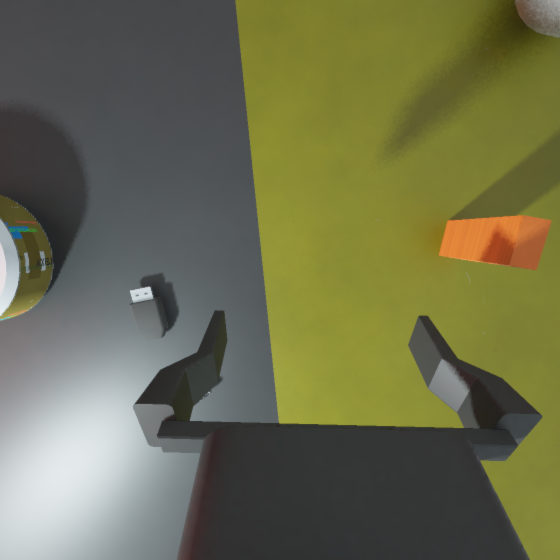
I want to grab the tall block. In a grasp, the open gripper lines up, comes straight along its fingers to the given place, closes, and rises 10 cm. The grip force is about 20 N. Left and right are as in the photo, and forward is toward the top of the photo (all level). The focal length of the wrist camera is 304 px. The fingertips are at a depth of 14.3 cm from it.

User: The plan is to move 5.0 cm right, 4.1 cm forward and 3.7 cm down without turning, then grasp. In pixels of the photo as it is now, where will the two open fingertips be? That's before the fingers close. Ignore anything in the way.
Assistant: (323, 237) and (477, 241)

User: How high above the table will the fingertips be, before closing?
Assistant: 3.3 cm

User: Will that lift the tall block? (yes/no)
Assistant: no

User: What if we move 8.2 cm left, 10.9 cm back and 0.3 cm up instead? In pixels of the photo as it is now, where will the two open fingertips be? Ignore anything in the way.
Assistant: (72, 531) and (243, 536)

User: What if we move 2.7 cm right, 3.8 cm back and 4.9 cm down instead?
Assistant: (282, 360) and (418, 363)

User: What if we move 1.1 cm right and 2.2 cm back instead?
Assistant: (251, 369) and (433, 374)
